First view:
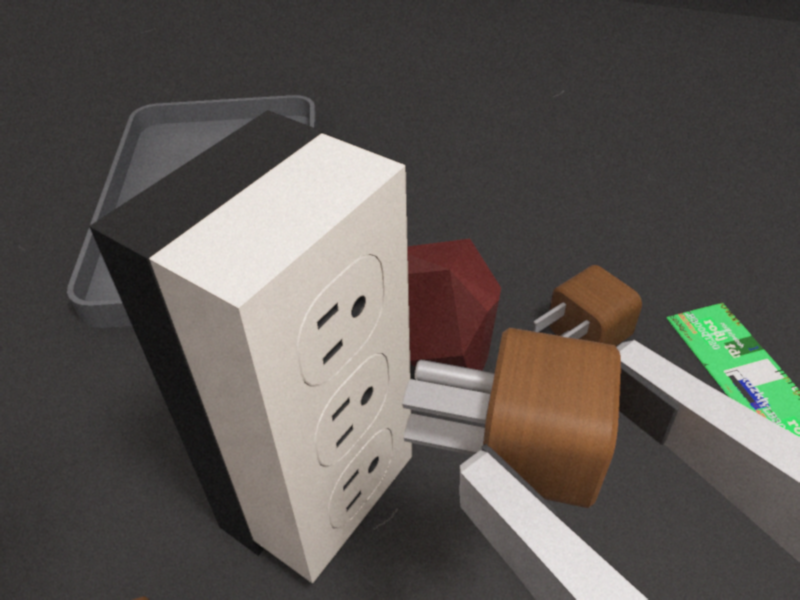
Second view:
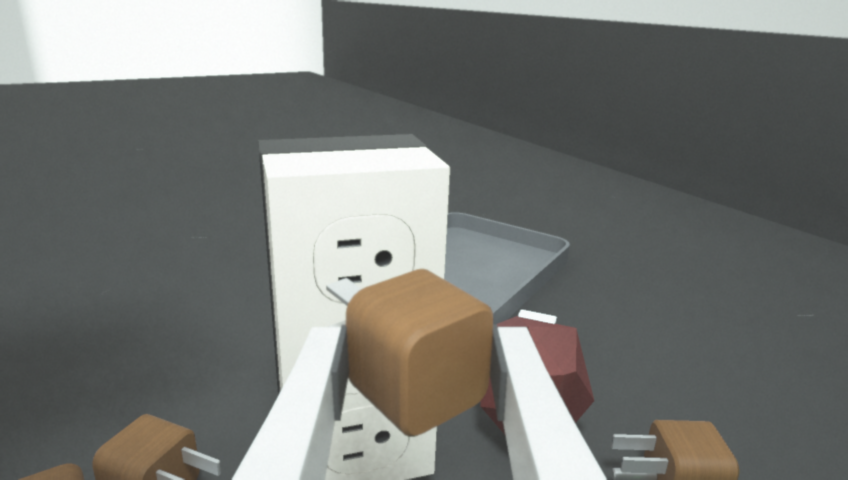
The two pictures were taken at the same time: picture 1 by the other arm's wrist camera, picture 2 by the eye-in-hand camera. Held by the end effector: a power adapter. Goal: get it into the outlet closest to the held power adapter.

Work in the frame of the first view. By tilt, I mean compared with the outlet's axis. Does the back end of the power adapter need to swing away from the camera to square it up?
No
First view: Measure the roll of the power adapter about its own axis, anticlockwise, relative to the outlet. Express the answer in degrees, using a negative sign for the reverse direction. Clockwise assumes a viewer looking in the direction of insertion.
2
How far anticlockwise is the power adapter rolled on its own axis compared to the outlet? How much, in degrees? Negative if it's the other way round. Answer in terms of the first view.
2
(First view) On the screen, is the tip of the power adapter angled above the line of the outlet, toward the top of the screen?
No
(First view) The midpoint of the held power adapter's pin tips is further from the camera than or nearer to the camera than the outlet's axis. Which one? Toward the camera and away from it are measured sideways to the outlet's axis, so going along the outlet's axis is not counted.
Nearer
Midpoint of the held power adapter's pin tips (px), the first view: [410, 391]
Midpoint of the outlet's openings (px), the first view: [343, 321]
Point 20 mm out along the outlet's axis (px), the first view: [412, 356]
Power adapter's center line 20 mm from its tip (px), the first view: [502, 408]
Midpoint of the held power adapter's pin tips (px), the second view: [353, 298]
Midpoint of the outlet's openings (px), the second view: [365, 260]
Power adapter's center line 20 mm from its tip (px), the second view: [395, 330]
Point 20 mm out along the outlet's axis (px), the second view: [380, 288]
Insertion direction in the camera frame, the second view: [-0.29, -0.38, 0.88]
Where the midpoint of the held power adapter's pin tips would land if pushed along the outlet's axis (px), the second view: [337, 260]
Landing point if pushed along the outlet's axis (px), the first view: [319, 341]
